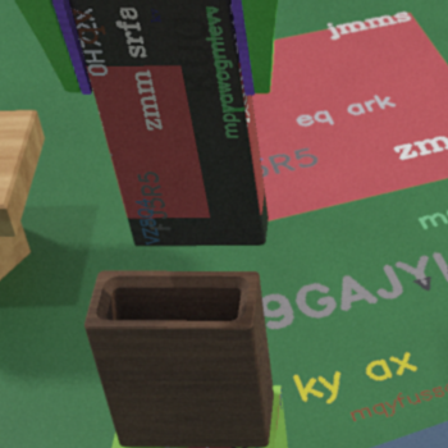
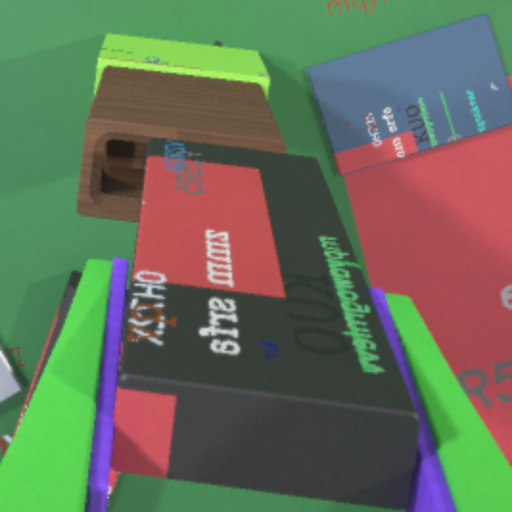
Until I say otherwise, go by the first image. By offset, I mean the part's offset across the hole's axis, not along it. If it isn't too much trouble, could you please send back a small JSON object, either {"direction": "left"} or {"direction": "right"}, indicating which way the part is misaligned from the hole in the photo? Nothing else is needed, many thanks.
{"direction": "right"}
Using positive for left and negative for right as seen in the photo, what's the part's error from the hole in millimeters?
-9.5 mm
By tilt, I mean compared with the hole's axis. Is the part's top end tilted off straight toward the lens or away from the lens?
Toward the lens, 2 degrees.
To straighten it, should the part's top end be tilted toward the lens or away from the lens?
Away from the lens, 2 degrees.
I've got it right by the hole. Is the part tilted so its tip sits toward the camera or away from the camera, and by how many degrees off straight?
Tip away from the camera, 2°
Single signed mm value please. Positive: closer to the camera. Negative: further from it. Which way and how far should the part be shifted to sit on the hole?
4.9
